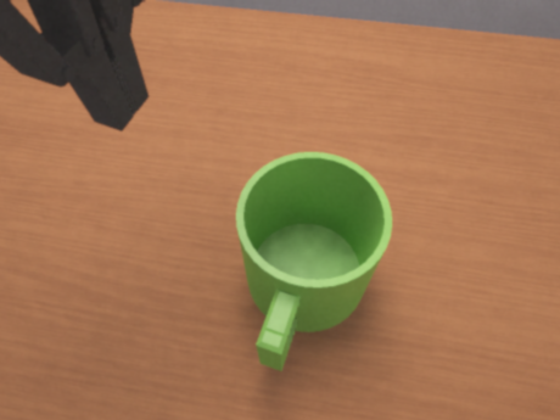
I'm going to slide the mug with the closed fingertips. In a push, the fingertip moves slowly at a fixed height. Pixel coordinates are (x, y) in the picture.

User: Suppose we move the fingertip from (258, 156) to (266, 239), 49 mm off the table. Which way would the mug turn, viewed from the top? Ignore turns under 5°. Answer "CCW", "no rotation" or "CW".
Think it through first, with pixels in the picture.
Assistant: In the picture, it goes mostly down.
The center of mass is at (305, 261). Projected to the push's height, it's at (306, 248).
The push's line passes left of the center of mass.
Pushing down, left of the center of mass, turns it counterclockwise.
Answer: CCW
